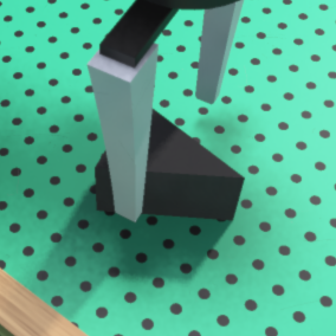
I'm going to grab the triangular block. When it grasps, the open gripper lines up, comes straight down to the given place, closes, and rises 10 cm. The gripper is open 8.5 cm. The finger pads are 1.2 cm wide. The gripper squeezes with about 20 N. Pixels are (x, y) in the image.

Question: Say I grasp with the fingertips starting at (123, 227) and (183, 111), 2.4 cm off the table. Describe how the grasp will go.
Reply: It's held firmly, and lifts cleanly.
